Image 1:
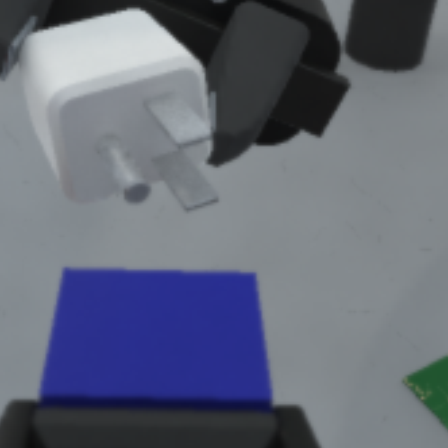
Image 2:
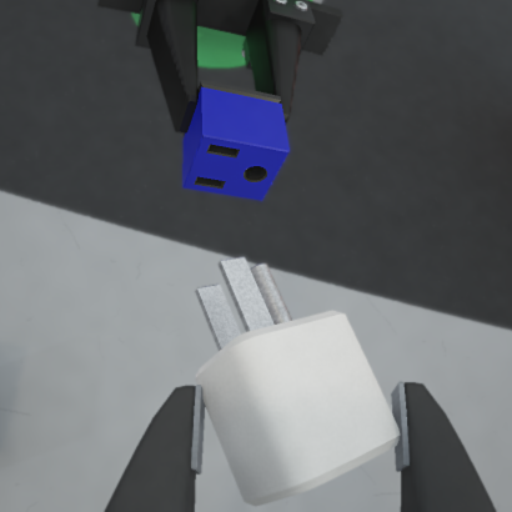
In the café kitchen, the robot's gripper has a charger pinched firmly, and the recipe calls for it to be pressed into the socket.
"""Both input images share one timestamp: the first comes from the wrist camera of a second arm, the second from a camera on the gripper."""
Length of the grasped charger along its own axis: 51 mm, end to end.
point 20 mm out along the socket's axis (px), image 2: [239, 231]
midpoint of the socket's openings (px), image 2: [234, 170]
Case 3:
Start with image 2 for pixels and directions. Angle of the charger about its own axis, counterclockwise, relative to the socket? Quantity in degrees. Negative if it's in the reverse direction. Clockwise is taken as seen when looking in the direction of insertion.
-8
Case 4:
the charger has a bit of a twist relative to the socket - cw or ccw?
cw
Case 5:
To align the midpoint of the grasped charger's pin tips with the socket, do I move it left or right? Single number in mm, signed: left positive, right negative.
-1.2
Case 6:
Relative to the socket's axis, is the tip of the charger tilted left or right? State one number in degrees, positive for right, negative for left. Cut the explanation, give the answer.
-18
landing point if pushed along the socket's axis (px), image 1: [170, 327]
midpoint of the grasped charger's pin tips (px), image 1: [171, 182]
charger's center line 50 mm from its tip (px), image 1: [91, 71]
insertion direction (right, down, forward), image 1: [0.00, 0.46, -0.89]
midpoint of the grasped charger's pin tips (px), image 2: [237, 270]
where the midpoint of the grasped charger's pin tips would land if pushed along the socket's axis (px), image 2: [230, 168]
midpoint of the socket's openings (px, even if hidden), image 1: [158, 331]
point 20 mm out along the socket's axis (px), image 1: [160, 232]
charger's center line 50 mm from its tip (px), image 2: [325, 474]
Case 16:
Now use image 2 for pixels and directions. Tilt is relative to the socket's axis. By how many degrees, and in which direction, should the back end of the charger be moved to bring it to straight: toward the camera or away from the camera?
11°, toward the camera
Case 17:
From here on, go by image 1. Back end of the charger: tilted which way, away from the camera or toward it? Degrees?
Away from the camera, 4°
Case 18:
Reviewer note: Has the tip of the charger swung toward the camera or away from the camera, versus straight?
The tip has swung 4° toward the camera.
